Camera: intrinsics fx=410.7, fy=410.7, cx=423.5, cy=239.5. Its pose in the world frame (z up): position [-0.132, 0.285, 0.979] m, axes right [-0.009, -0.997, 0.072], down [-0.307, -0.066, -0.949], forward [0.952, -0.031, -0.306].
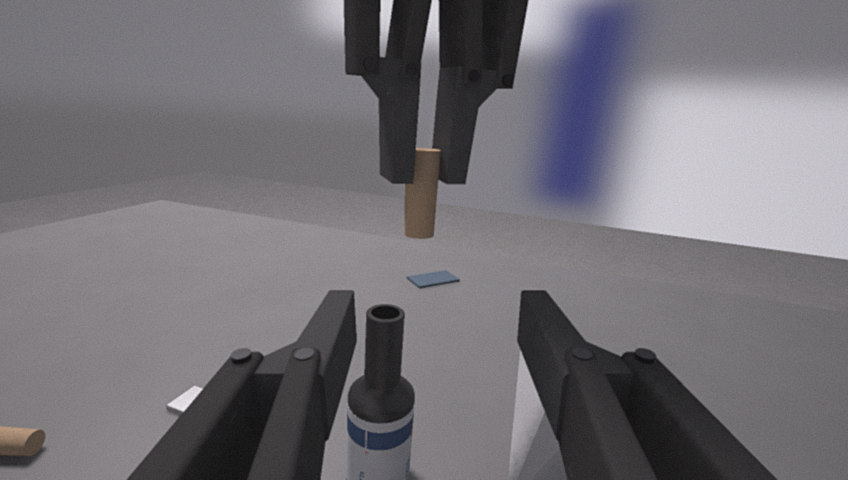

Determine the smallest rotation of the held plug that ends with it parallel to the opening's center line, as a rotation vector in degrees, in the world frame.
[1, -2, 0]
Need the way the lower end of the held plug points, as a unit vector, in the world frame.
[-0.03, -0.02, -1.00]
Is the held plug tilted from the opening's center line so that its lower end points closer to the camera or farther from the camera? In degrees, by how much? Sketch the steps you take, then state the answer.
If it were straight, the held plug would be seen about 73° from end-on
It's seen about 75° from end-on
Its top leans 75 - 73 = 2° farther from the camera, so its lower end points closer to the camera
Final answer: closer, 2°
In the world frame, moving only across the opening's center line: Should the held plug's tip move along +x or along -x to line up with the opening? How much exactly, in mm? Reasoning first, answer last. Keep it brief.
Move right ≈ -13.2 mm, along [0.02, -1.00, 0.00]
Move farther from the camera ≈ 5.9 mm, along [1.00, 0.02, 0.00]
x: -13.2 × 0.02 + 5.9 × 1.0 = 5.6 mm
Final answer: +x, 5.6 mm
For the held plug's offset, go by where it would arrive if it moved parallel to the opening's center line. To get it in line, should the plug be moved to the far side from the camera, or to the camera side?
To the far side from the camera, 5.9 mm.
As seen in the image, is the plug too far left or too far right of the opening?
Too far right
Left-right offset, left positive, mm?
-13.2 mm
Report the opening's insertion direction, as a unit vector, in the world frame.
[0.00, 0.00, -1.00]
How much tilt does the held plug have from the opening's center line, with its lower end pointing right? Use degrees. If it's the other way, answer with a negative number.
1
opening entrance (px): [385, 312]
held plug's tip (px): [419, 234]
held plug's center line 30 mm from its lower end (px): [422, 165]
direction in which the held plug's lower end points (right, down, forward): [-0.05, 0.96, 0.28]
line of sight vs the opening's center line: 62°
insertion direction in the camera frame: [-0.07, 0.95, 0.31]
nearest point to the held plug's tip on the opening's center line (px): [389, 229]
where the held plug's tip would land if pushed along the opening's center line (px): [413, 319]
